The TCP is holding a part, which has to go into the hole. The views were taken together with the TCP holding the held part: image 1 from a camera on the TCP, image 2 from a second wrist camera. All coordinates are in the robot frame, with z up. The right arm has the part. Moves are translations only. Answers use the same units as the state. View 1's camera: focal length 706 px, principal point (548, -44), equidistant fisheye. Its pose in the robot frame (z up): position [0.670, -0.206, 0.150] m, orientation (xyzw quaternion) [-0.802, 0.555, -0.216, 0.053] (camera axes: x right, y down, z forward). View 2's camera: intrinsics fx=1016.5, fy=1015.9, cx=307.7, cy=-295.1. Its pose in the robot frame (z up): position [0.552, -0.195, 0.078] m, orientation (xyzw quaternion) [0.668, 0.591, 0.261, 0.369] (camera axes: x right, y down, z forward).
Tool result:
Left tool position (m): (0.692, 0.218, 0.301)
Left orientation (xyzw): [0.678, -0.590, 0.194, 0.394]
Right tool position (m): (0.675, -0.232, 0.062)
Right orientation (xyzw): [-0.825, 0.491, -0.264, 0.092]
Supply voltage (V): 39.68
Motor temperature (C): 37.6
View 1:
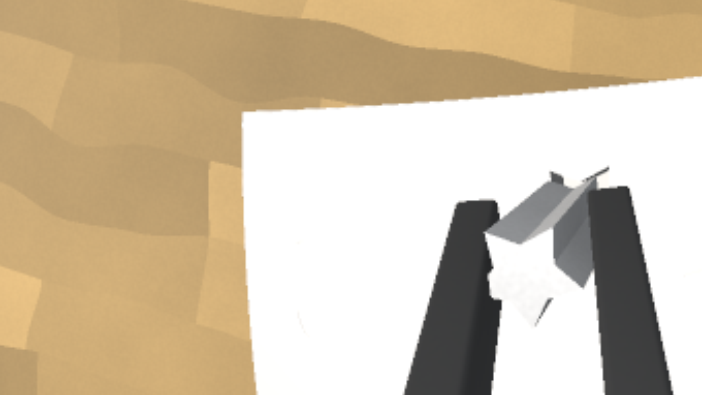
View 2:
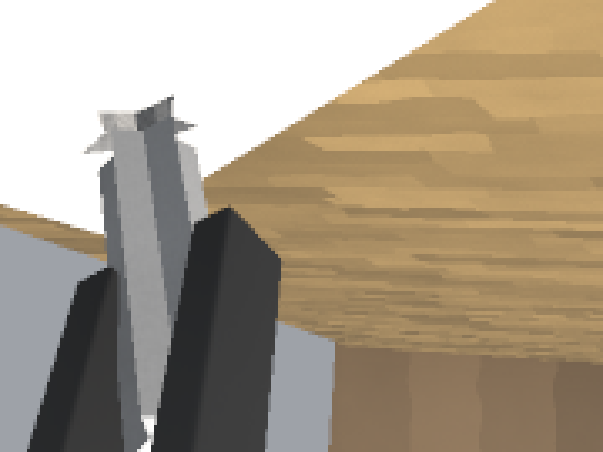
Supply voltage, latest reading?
39.68 V
